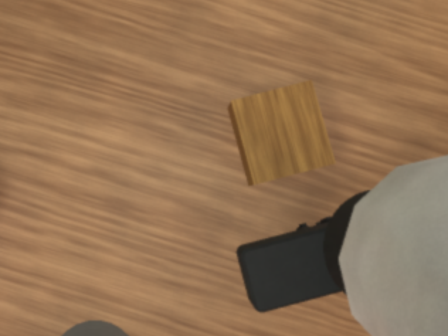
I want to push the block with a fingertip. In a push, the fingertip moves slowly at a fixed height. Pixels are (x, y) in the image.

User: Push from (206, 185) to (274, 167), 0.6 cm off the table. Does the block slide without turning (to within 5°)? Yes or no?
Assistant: No
